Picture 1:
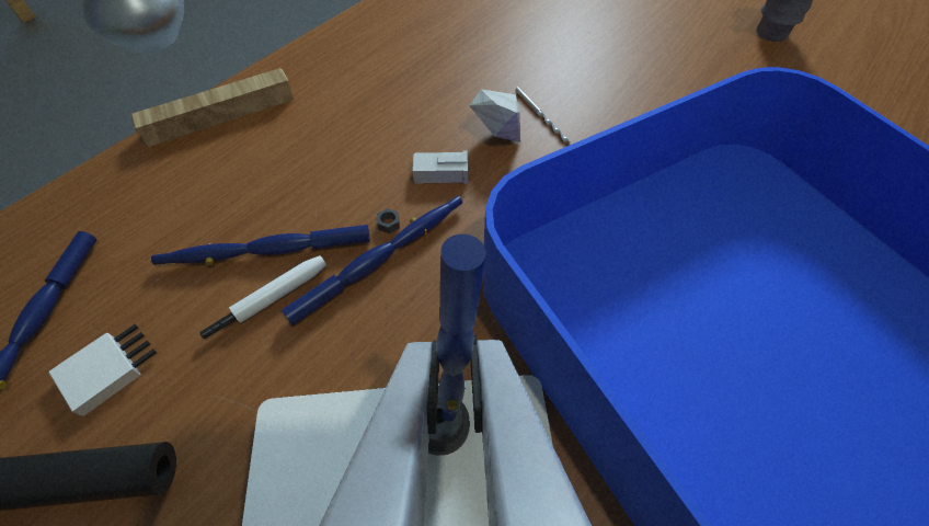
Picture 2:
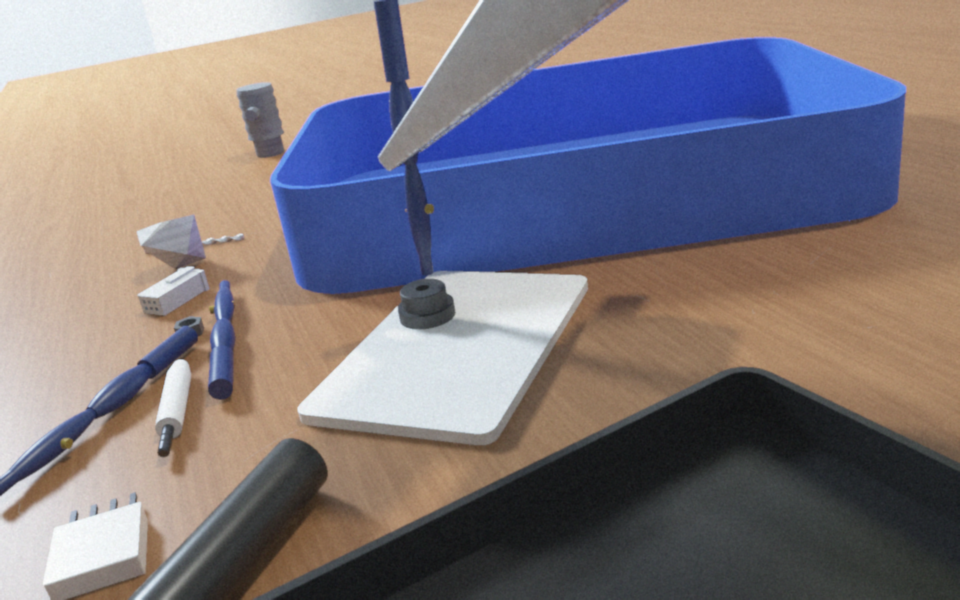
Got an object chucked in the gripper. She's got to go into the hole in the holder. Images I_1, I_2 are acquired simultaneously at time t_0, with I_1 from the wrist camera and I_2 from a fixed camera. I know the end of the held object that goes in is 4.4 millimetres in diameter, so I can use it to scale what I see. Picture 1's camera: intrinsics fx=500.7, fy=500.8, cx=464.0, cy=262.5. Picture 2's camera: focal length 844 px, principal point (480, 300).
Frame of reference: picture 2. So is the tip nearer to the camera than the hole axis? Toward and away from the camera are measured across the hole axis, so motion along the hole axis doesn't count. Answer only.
no
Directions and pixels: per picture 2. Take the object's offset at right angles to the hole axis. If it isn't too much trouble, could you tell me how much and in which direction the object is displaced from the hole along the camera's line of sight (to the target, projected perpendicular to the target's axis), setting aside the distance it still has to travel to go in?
2.3 mm away from the camera
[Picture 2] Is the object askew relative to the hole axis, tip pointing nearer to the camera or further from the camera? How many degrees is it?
nearer, 3°
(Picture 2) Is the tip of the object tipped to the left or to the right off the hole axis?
left
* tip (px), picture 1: (449, 414)
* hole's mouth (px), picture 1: (439, 415)
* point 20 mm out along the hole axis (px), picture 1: (436, 395)
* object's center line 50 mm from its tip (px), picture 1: (454, 351)
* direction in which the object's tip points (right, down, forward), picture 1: [-0.05, 0.56, 0.83]
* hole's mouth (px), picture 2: (422, 287)
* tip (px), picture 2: (427, 273)
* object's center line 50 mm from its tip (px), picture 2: (405, 132)
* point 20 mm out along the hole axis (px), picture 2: (412, 235)
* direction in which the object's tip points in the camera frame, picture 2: [0.12, 0.92, 0.38]
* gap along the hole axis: 4.0 mm
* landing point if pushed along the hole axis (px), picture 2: (429, 283)
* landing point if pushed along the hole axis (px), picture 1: (449, 418)
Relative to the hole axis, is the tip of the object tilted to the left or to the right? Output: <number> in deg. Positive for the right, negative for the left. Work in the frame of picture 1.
-3
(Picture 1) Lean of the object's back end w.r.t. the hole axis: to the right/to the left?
right
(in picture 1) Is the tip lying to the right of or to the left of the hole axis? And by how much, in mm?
right, 3.2 mm
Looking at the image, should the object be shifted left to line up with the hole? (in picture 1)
Yes
